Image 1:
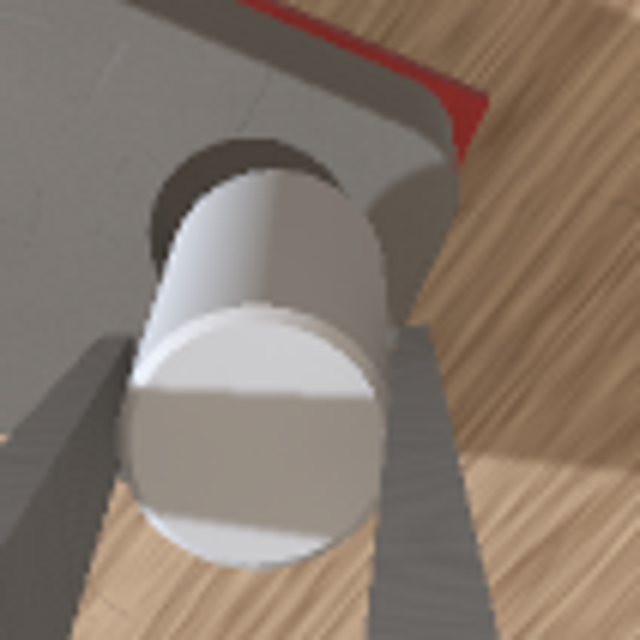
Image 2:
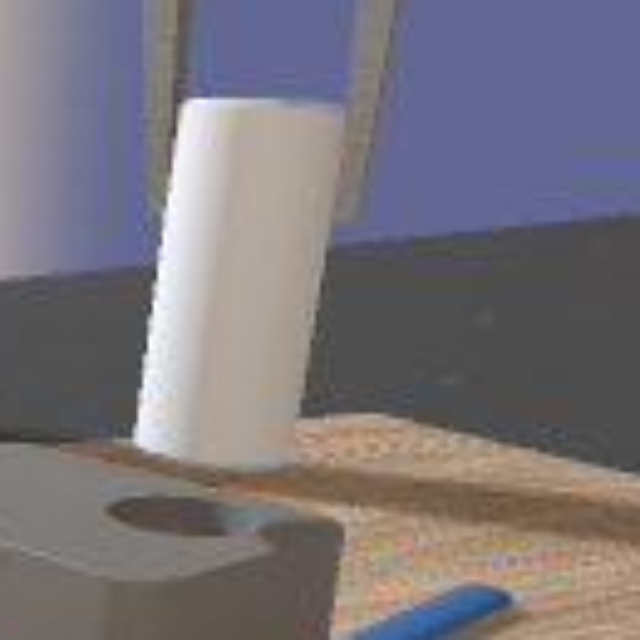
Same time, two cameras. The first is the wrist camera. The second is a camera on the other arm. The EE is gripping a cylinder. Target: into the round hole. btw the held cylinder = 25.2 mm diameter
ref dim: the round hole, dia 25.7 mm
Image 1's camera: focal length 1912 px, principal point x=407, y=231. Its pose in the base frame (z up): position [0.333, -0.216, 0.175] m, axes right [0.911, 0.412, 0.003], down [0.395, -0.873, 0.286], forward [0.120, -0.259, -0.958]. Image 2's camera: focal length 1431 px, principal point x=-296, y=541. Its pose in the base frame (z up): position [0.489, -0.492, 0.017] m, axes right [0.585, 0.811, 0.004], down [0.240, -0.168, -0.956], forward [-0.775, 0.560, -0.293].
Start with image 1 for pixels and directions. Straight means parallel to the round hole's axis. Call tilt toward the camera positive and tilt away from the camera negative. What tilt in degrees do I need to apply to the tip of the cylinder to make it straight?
+2.6°

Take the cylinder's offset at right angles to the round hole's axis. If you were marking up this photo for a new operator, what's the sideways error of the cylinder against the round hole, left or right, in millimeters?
Right, 3.8 mm

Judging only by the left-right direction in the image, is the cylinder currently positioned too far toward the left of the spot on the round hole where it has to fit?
No

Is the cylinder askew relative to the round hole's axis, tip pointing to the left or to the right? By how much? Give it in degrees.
left, 1.3 deg

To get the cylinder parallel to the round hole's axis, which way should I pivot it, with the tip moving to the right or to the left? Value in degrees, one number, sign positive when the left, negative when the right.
-1.3
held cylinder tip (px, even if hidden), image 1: x=277, y=271
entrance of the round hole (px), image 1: x=252, y=238
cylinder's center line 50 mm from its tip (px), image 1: x=261, y=416
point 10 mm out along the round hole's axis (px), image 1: x=246, y=262
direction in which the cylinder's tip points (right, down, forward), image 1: [-0.04, -0.25, 0.97]
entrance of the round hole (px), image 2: x=182, y=515
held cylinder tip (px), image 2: x=210, y=455
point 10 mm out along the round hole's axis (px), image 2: x=188, y=458
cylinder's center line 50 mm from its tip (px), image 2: x=257, y=149
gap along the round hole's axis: 11.2 mm
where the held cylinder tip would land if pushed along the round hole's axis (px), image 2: x=203, y=519
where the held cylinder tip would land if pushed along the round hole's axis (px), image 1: x=283, y=244
